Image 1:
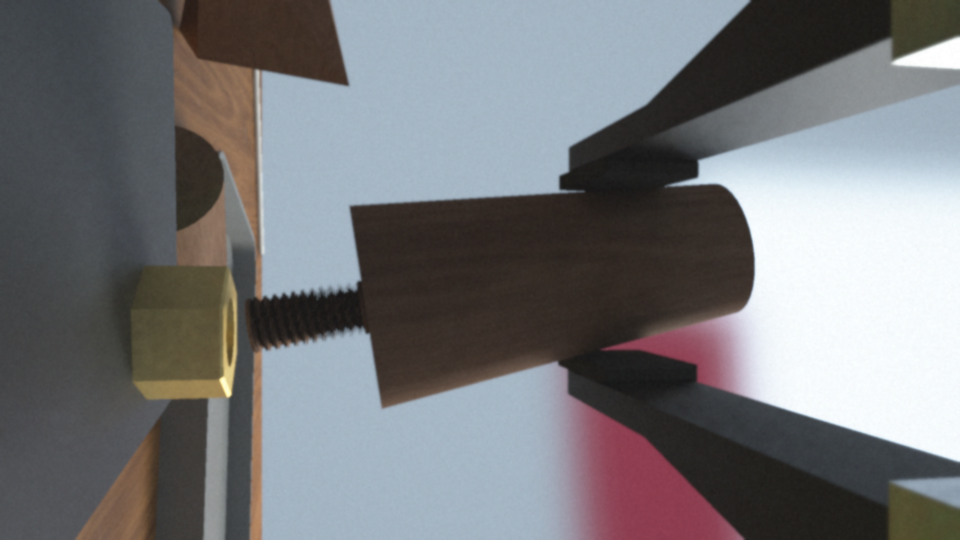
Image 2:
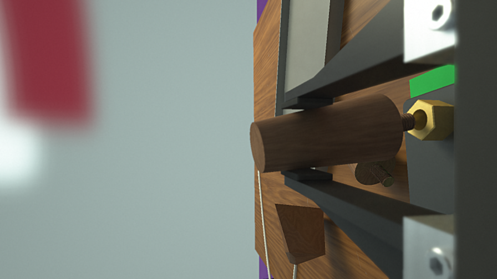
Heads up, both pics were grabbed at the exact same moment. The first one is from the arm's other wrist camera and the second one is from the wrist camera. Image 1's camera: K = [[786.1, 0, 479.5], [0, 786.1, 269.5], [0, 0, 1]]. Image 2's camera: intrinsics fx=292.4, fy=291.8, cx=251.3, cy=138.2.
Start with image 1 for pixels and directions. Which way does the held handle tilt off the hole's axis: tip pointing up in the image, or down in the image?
down
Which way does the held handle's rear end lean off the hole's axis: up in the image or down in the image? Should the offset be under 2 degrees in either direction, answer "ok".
up
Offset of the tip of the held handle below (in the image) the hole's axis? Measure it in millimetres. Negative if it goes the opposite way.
-0.9
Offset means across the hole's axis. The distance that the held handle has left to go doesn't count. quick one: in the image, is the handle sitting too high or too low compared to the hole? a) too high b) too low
a
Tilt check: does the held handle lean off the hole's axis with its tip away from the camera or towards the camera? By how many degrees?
3 degrees away
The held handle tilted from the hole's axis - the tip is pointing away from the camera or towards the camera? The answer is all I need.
away
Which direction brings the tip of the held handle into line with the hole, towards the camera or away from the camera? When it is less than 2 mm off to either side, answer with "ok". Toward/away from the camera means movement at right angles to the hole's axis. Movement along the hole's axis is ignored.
towards
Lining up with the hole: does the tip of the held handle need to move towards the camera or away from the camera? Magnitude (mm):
3.0 mm towards
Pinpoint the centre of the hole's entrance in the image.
[230, 332]
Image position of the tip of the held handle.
[250, 325]
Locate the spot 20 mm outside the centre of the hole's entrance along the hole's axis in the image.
[380, 330]
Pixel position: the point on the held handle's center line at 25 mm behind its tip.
[429, 296]
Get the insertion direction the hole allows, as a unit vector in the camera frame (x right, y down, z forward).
[-0.98, -0.01, -0.19]
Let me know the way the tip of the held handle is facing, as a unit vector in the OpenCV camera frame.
[-0.98, 0.16, -0.15]
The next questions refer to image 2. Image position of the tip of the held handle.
[409, 121]
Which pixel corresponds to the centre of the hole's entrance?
[419, 119]
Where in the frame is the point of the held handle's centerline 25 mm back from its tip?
[359, 130]
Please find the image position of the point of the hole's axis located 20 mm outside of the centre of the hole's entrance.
[377, 119]
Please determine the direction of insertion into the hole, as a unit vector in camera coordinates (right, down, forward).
[0.98, 0.01, 0.19]
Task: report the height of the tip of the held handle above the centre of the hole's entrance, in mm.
2.3
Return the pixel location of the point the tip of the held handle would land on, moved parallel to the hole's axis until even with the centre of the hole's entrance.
[413, 121]
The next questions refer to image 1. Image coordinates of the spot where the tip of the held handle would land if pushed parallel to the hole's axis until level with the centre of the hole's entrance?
[233, 325]
